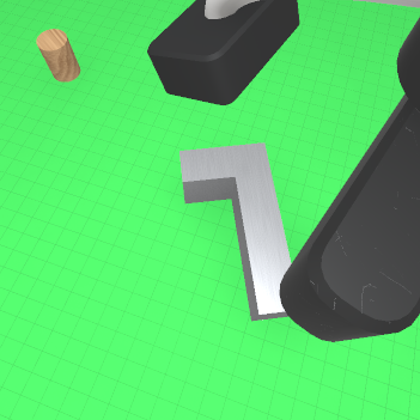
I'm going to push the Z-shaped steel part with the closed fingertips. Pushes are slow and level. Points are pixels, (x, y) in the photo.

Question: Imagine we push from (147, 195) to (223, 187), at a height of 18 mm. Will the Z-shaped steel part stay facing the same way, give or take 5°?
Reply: No
